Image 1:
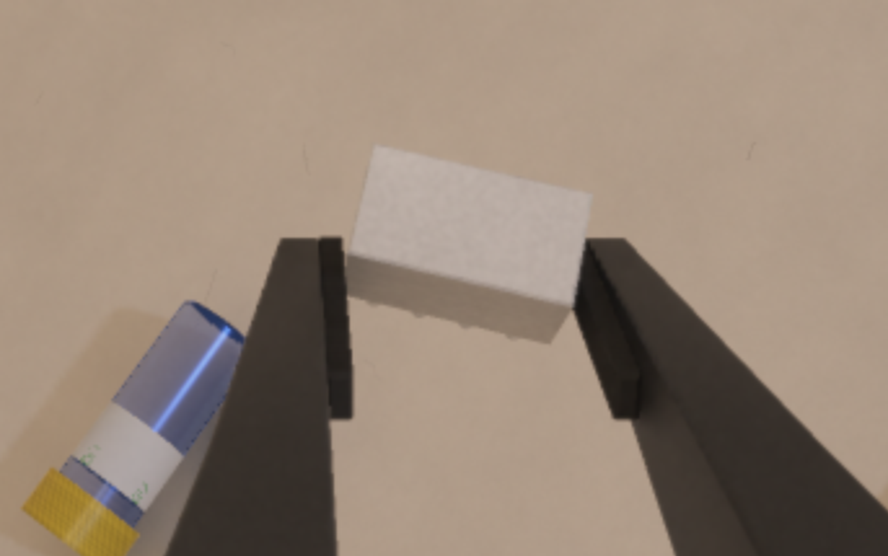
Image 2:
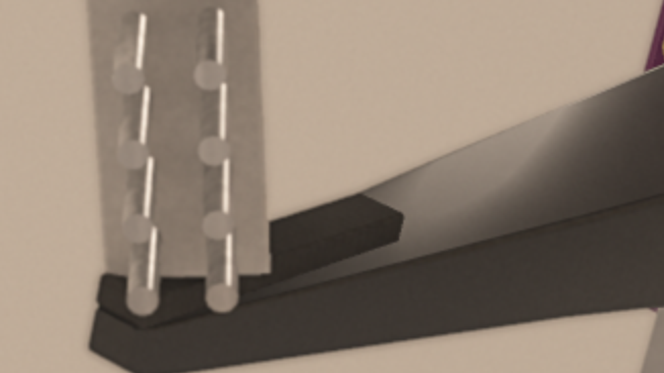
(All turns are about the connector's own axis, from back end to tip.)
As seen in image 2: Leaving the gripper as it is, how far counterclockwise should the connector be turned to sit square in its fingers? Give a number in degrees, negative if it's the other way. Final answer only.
-14
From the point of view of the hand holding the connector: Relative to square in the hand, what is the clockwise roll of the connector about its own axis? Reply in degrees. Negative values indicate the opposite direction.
14
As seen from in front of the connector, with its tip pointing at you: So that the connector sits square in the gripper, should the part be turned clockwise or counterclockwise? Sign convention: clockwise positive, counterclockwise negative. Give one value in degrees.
14
